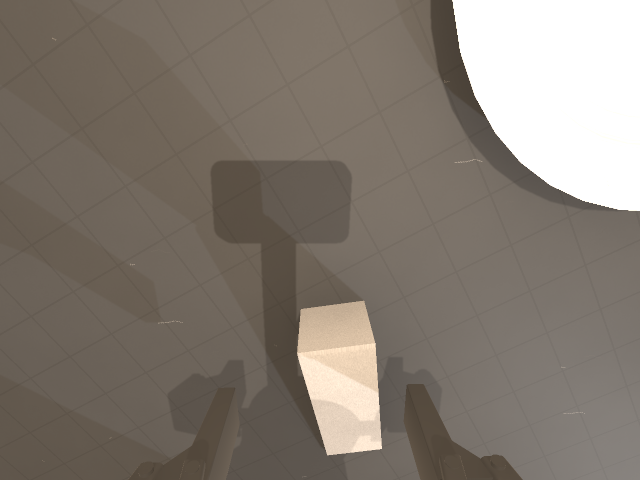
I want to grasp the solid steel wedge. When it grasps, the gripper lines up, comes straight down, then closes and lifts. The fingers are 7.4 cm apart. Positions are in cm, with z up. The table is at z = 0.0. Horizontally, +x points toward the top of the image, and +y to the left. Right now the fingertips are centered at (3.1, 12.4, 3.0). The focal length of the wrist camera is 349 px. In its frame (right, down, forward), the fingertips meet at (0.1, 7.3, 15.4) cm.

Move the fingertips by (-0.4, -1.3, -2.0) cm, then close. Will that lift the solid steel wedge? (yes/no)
yes
